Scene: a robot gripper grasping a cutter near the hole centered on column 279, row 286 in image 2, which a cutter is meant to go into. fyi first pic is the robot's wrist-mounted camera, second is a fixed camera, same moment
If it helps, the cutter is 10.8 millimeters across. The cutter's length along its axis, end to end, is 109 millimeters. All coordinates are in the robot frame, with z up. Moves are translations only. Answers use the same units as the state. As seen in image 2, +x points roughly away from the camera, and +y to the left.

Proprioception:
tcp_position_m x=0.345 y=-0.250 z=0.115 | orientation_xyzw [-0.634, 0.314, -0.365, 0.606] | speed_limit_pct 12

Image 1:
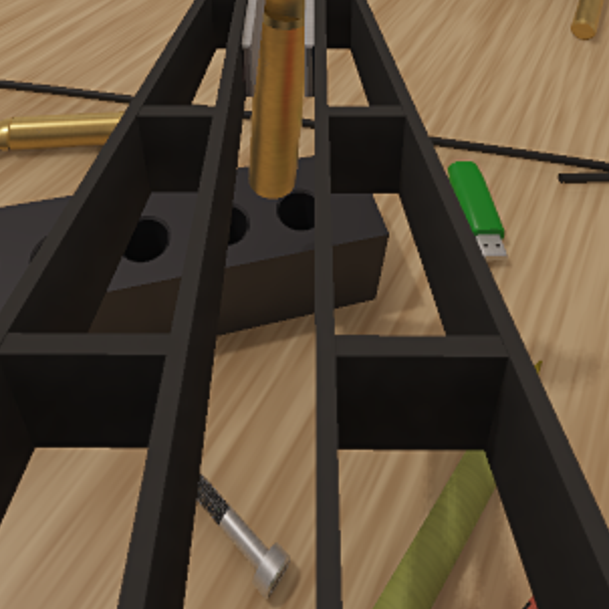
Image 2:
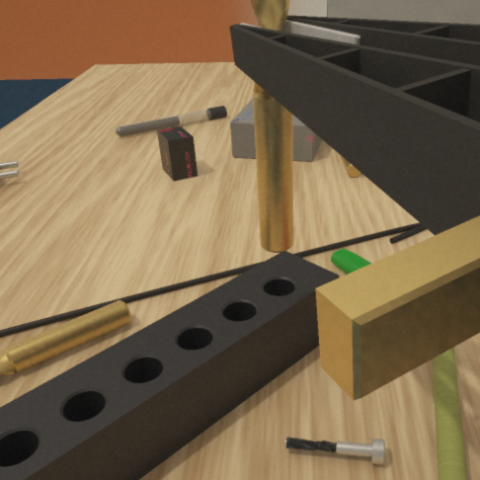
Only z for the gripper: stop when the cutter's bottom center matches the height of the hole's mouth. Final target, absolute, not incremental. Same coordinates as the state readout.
x=0.345 y=-0.250 z=0.089

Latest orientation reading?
[-0.634, 0.314, -0.365, 0.606]

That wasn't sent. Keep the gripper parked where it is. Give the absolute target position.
x=0.345 y=-0.250 z=0.115
